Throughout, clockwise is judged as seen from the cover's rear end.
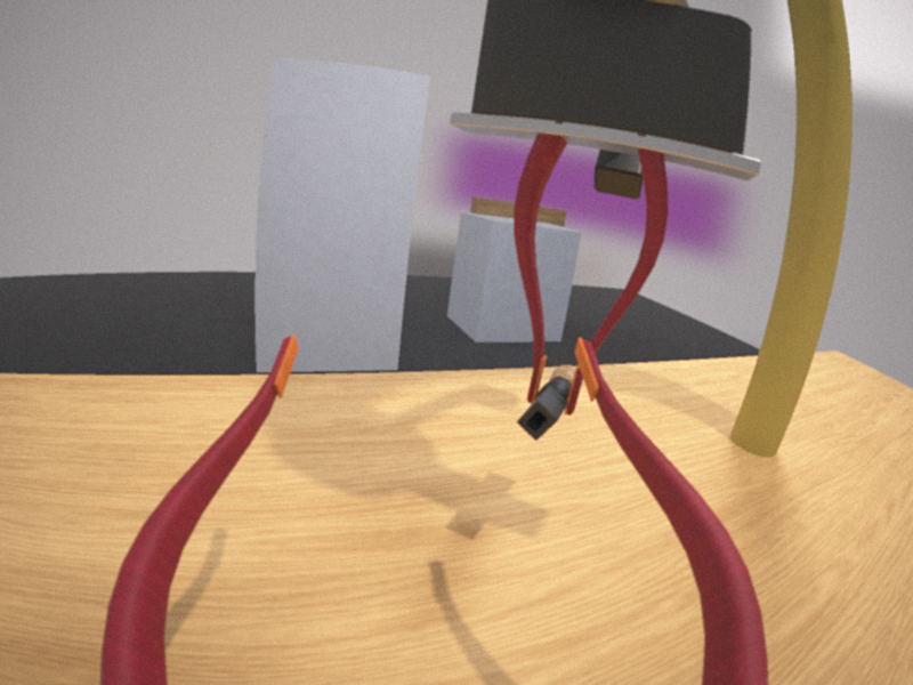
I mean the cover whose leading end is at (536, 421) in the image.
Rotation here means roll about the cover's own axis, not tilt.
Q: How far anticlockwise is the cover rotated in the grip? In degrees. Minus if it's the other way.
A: 29
